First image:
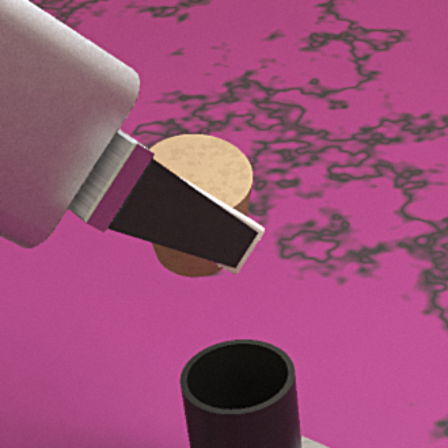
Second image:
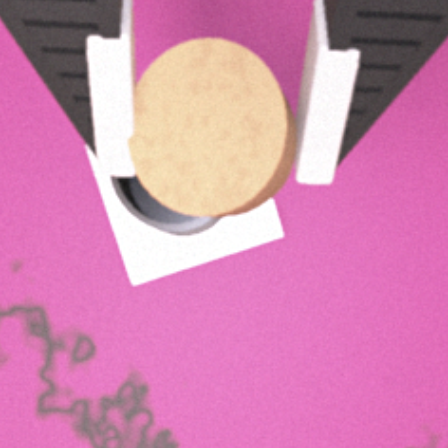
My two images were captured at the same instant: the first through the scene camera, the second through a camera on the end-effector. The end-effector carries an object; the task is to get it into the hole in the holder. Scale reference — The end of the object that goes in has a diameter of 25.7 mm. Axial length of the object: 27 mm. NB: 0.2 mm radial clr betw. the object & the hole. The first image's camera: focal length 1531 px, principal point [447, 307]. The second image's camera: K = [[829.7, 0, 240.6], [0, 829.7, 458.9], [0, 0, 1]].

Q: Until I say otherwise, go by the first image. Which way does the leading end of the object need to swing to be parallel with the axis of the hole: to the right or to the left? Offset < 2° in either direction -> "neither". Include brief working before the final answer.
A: Leading end at [194, 247]
20 mm back along its center line: [195, 193]
If it were straight, that would be at [185, 181]
The difference has a component of 8.6 px to the right
At about 4.16 px/mm, that's 8.6 / 4.16 = 2.1 mm
Its top leans asin(2.1 / 20) = 6° that way, so its leading end points to the left
Final answer: Right
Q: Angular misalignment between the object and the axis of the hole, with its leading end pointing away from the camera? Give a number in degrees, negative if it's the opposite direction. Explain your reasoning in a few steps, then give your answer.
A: Leading end at [194, 247]
20 mm back along its center line: [195, 193]
If it were straight, that would be at [185, 181]
The difference has a component of 10.7 px nearer to the camera
At about 2.26 px/mm, that's 10.7 / 2.26 = 4.7 mm
Its top leans asin(4.7 / 20) = 14° that way, so its leading end points further from the camera
Final answer: 14
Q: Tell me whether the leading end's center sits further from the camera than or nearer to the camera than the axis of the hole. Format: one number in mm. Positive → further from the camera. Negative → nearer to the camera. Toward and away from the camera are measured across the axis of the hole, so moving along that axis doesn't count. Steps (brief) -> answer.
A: Leading end at [194, 247], hole at [237, 375]
Gap along the axis ≈ 31.2 mm
Pushed straight in, it lands at [207, 343]
Its miss has a component of 36.3 px further from the camera
Scale that way ≈ 2.44 px/mm
Offset = 36.3 / 2.44 = 14.9 mm
Final answer: 14.9
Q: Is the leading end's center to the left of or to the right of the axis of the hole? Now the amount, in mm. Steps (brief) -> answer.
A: Leading end at [194, 247], hole at [237, 375]
Gap along the axis ≈ 31.2 mm
Pushed straight in, it lands at [207, 343]
Its miss has a component of 25.9 px to the left
Scale that way ≈ 3.87 px/mm
Offset = 25.9 / 3.87 = 6.7 mm
Final answer: 6.7 mm left
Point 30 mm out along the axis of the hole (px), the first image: [226, 283]
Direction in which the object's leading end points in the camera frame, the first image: [-0.14, 0.63, 0.77]
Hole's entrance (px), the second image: [172, 165]
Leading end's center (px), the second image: [244, 154]
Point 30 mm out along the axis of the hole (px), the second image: [160, 146]
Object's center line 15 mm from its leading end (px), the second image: [223, 141]
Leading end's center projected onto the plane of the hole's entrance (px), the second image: [243, 172]
